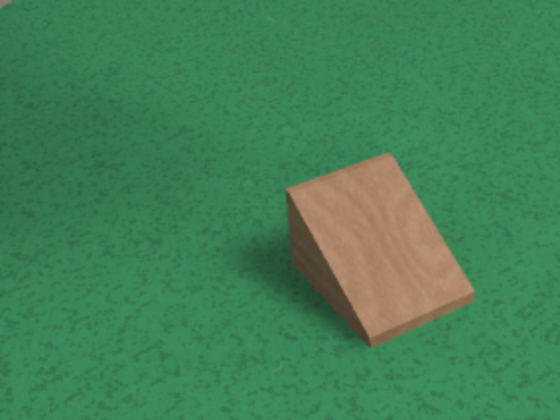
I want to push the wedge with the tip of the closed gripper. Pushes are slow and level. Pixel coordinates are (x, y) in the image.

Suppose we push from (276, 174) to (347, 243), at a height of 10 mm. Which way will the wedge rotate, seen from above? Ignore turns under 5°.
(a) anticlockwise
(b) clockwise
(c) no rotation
a
